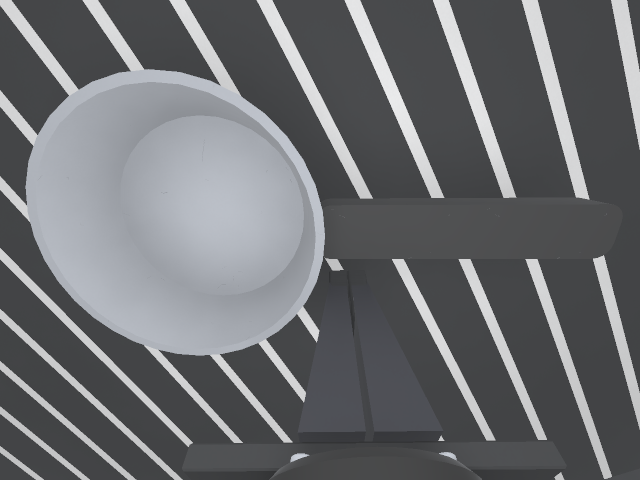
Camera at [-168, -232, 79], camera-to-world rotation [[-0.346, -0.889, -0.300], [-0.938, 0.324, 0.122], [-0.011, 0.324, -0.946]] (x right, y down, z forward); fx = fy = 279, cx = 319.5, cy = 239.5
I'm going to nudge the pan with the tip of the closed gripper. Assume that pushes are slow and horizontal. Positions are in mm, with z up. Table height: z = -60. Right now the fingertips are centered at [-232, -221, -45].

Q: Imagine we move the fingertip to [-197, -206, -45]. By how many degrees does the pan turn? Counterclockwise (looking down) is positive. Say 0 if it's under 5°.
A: 12

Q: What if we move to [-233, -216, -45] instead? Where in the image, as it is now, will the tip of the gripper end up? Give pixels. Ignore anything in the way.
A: [338, 286]
